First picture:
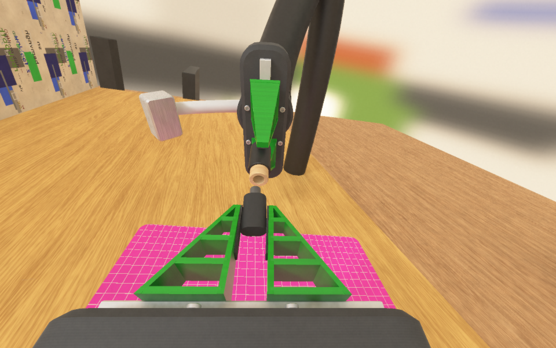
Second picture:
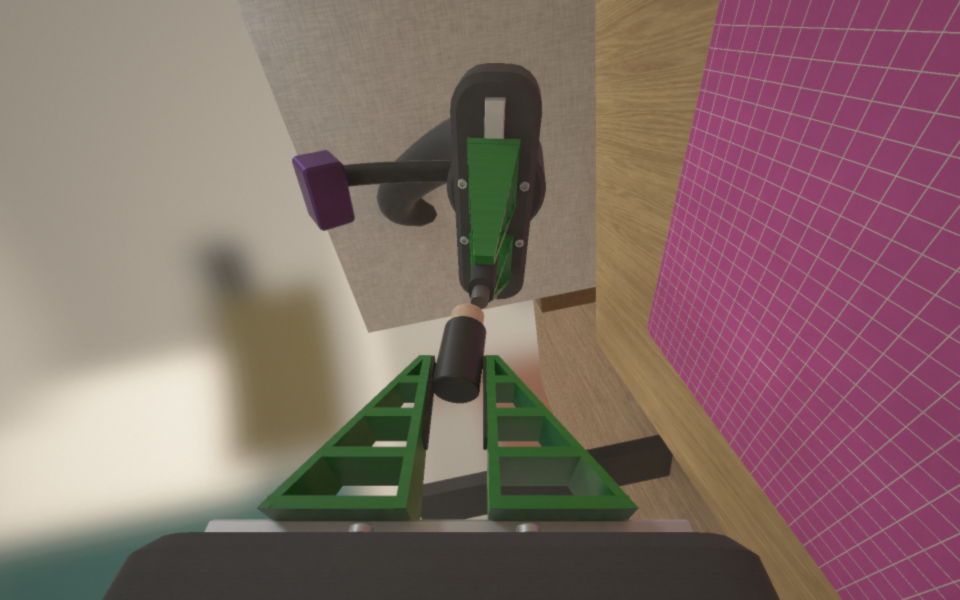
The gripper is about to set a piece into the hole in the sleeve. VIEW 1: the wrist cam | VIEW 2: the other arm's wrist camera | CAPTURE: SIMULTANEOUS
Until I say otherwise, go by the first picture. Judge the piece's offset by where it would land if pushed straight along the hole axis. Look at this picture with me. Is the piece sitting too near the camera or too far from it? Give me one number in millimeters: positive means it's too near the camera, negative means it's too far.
-3.8 mm
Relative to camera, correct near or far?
Near
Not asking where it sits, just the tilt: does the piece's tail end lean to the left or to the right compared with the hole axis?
right
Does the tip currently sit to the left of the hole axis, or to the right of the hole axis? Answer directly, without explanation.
left
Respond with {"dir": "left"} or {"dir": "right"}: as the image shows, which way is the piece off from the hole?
{"dir": "left"}
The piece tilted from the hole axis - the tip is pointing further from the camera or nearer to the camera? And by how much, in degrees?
1.3 degrees nearer
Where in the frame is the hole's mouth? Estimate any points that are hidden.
x=258, y=179
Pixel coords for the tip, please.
x=255, y=189
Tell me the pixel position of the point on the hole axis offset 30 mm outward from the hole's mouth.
x=256, y=218
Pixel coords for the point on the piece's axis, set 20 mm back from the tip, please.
x=254, y=215
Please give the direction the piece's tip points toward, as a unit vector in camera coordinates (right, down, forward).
[-0.04, -0.70, 0.71]
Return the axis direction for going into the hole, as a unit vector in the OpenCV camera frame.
[-0.02, -0.68, 0.73]
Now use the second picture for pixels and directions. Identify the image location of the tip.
x=479, y=302
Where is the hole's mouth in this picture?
x=468, y=314
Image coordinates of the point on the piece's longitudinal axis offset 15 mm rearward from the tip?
x=483, y=279
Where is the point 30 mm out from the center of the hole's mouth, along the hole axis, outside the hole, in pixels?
x=476, y=267
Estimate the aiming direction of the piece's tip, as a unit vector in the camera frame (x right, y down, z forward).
[-0.12, 0.65, -0.75]
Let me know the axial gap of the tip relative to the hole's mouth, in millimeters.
5.0
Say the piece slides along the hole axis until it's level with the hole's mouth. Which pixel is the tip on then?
x=477, y=311
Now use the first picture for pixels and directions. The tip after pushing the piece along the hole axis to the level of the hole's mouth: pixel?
x=255, y=183
